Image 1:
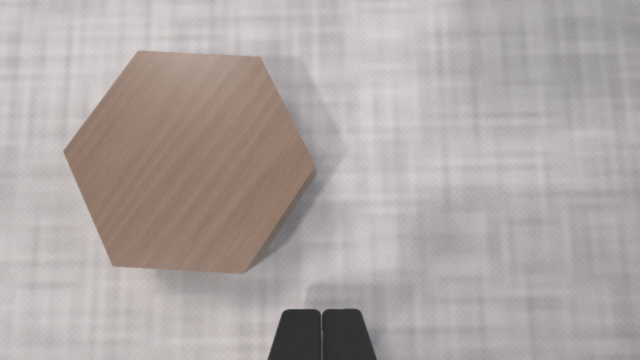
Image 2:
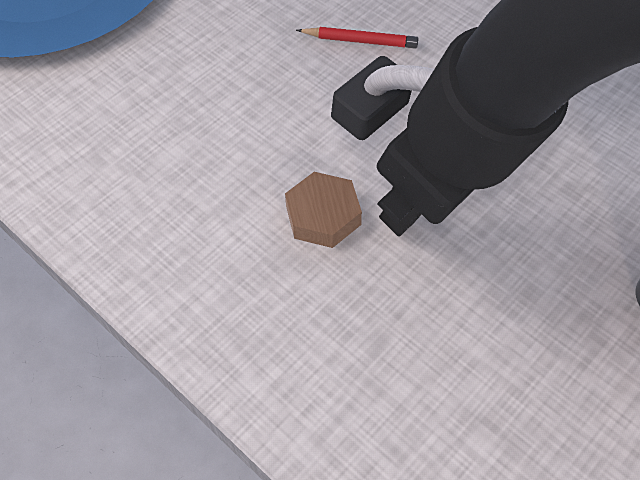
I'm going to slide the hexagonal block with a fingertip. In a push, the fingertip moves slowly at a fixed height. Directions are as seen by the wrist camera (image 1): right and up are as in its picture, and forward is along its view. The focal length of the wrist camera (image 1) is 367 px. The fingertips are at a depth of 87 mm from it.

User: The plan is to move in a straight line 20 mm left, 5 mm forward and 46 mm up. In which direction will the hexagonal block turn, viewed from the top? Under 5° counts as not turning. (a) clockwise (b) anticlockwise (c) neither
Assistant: b

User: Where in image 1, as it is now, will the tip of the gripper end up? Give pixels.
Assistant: [242, 155]

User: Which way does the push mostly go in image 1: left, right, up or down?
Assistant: up

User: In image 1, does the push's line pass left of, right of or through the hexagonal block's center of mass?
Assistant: Right of it

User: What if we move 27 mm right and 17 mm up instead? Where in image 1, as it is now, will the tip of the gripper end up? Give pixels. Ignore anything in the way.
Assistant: [436, 275]
